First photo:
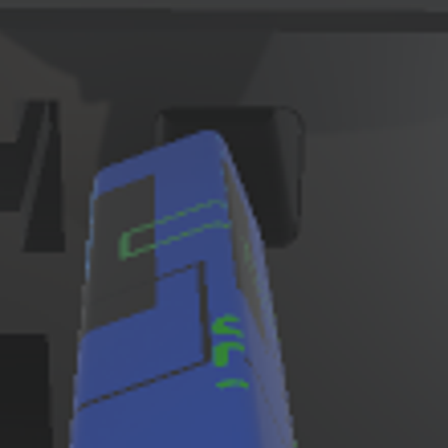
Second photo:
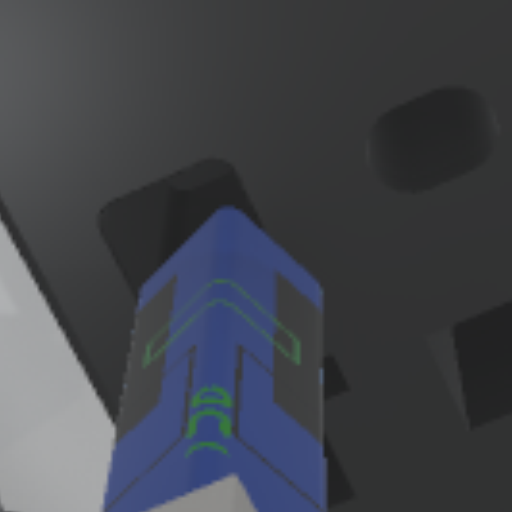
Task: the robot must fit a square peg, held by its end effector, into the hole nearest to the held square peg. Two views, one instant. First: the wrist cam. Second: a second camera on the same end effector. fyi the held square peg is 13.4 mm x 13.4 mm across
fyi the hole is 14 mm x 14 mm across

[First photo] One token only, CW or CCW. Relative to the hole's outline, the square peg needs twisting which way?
CW

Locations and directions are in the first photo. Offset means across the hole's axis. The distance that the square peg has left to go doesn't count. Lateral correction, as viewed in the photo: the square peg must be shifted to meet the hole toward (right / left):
Right

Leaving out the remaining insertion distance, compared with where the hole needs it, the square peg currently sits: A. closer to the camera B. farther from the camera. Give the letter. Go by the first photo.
B

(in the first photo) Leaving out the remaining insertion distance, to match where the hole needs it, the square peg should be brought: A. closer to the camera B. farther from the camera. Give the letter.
A
